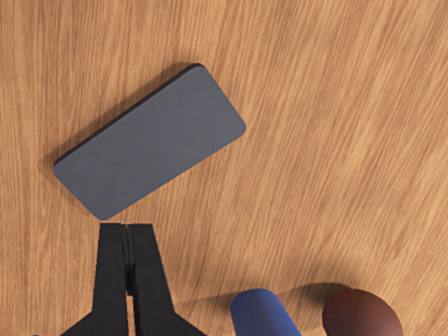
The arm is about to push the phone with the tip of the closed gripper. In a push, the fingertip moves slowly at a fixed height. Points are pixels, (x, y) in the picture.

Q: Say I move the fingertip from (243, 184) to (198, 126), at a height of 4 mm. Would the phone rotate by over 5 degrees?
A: Yes.
